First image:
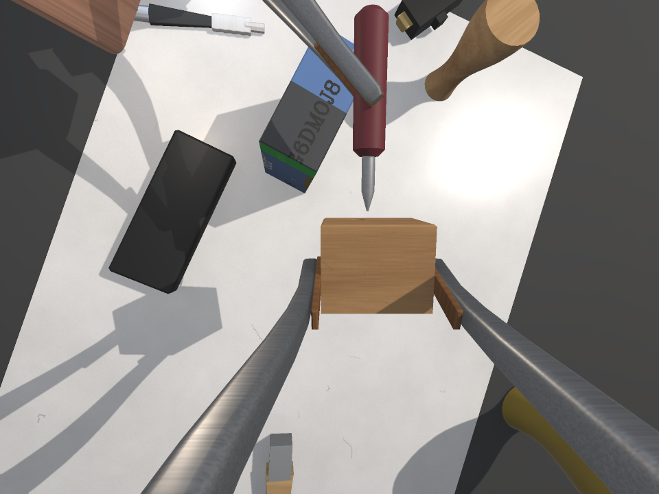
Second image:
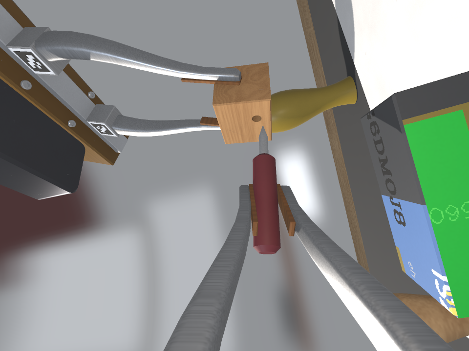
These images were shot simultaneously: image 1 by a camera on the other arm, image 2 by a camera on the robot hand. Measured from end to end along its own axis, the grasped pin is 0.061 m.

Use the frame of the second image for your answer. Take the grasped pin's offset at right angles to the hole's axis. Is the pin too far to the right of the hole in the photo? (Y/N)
Y
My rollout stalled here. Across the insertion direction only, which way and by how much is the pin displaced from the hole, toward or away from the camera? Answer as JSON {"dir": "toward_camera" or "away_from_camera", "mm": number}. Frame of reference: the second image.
{"dir": "away_from_camera", "mm": 3.2}
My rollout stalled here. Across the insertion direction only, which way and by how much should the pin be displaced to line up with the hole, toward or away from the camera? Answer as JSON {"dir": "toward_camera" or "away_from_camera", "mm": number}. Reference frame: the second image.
{"dir": "toward_camera", "mm": 3.2}
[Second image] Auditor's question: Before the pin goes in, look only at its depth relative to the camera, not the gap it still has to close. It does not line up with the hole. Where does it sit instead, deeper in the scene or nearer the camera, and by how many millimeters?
Deeper in the scene, 3.2 mm
